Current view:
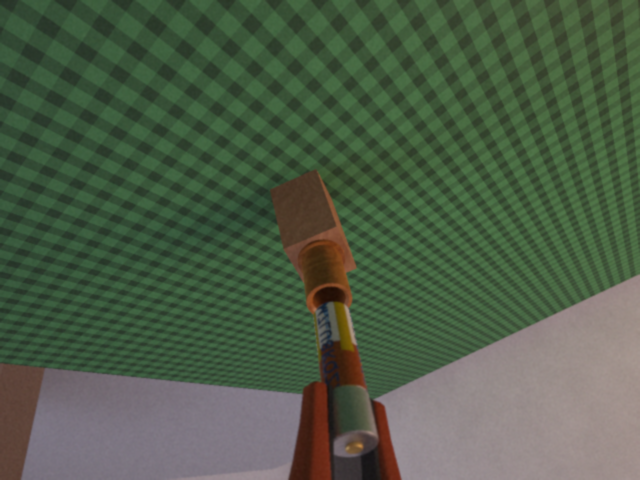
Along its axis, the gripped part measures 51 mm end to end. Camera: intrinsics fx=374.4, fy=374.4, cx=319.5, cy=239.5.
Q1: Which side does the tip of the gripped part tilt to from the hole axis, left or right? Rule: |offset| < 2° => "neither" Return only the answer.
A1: neither
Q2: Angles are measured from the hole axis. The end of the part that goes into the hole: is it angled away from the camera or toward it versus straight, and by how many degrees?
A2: Toward the camera, 2°
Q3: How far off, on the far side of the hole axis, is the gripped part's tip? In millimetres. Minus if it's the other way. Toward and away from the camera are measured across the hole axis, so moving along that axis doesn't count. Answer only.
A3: -14
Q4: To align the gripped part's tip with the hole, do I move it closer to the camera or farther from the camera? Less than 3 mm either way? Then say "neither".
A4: farther
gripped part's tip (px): (331, 314)
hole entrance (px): (329, 301)
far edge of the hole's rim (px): (331, 313)
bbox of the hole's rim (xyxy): [312, 288, 346, 313]
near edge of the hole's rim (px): (327, 288)
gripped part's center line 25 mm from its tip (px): (340, 369)
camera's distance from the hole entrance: 17.5 cm
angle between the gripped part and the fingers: 10°
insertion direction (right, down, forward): [-0.11, -0.54, 0.83]
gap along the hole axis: 23 mm
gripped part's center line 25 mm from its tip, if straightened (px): (342, 367)
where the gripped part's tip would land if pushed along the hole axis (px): (324, 277)
